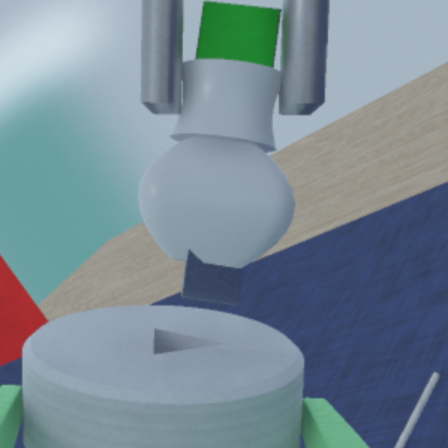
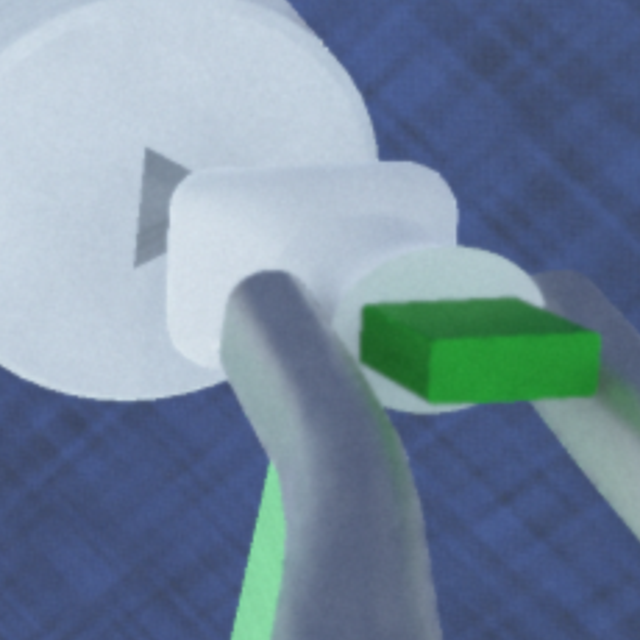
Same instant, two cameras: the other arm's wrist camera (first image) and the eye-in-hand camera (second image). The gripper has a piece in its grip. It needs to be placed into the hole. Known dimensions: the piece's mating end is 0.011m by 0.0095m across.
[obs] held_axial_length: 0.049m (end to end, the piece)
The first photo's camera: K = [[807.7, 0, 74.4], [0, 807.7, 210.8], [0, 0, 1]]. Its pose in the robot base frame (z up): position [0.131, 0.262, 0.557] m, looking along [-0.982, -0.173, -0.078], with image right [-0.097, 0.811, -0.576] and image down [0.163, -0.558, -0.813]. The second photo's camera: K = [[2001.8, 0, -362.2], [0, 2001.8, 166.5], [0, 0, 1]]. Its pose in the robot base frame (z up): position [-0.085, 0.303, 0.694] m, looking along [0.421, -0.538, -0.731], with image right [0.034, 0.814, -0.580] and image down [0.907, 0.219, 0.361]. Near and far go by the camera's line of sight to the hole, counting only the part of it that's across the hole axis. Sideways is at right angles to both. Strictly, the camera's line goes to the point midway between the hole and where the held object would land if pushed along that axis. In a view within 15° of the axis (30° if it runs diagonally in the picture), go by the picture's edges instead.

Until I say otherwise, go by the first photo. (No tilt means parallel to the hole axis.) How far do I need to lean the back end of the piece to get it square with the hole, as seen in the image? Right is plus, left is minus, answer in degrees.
-7°
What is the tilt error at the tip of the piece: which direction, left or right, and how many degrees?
Left, 7°
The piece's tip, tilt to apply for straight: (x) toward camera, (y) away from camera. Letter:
y
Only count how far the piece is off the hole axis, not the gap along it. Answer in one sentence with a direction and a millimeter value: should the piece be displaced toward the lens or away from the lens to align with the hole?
It should be displaced 1.4 mm toward the lens.
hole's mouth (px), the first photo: (177, 341)
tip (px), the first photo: (200, 300)
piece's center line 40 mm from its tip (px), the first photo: (233, 61)
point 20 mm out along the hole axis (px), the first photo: (180, 221)
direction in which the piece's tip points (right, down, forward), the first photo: [-0.15, 0.99, -0.07]
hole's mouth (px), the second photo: (178, 207)
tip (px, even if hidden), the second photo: (234, 226)
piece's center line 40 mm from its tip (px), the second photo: (450, 336)
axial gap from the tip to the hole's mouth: 6.8 mm
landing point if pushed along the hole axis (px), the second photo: (216, 195)
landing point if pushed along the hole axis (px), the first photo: (199, 340)
